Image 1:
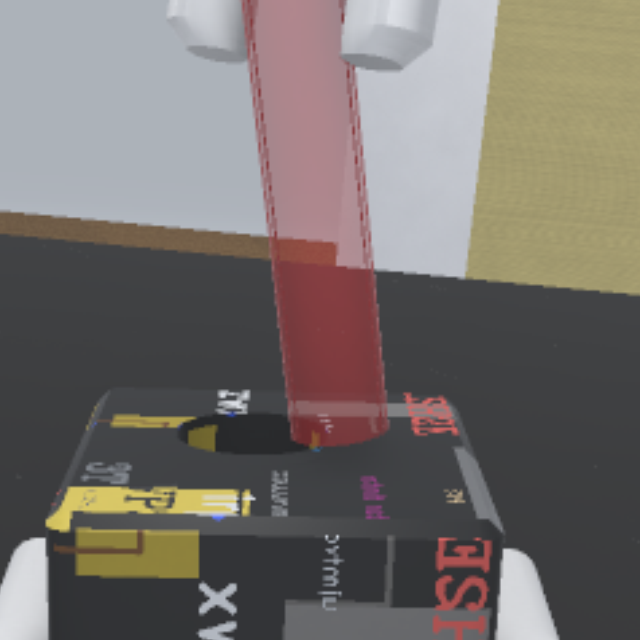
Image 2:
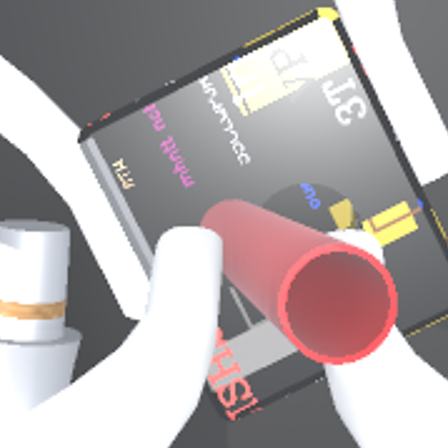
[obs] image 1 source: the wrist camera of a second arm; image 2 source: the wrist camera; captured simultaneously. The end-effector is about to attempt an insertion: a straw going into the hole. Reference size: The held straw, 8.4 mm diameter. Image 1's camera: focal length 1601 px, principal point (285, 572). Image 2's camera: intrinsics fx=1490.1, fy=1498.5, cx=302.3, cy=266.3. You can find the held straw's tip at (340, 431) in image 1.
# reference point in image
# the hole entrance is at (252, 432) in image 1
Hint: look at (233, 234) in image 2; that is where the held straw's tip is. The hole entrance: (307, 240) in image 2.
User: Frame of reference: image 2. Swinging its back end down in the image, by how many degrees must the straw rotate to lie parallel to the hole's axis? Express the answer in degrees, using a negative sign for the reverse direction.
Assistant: 4

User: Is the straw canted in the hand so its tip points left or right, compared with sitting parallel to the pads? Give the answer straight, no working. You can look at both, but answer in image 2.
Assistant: Left

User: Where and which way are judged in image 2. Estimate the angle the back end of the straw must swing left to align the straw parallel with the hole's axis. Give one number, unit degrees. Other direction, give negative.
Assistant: 7

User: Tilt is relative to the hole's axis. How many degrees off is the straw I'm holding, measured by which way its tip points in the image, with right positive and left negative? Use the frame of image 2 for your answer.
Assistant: -7°

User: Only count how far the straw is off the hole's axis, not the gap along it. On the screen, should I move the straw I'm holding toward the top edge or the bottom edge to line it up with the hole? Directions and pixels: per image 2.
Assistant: bottom

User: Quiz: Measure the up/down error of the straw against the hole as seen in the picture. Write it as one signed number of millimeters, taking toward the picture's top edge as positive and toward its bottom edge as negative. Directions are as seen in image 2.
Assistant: +1.0 mm
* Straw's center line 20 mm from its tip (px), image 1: (315, 197)
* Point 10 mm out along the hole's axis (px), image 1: (254, 322)
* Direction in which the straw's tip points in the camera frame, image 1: [0.11, 0.93, 0.35]
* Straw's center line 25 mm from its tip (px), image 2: (256, 249)
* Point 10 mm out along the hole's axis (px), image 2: (309, 251)
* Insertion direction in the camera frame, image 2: [-0.02, -0.15, 0.99]
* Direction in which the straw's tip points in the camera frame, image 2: [-0.14, -0.08, 0.99]
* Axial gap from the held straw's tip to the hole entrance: 1.7 mm
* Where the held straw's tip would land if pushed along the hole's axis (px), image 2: (234, 232)
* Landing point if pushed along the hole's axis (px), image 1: (339, 450)

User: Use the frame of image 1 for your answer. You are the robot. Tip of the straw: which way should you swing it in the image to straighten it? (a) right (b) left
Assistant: b
